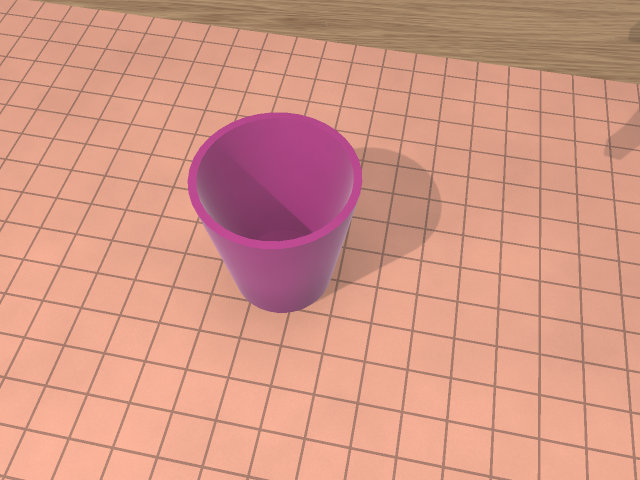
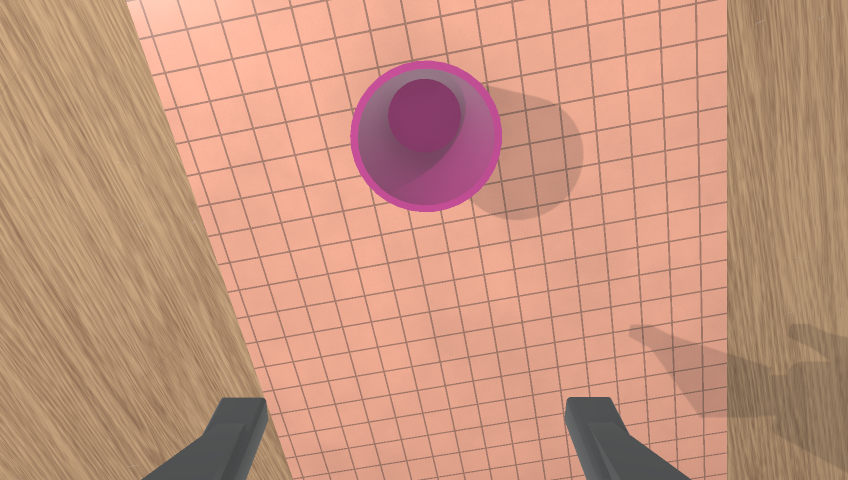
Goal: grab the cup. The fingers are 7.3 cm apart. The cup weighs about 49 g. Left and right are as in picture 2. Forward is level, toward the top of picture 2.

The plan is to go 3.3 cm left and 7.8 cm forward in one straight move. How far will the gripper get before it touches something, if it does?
All the way
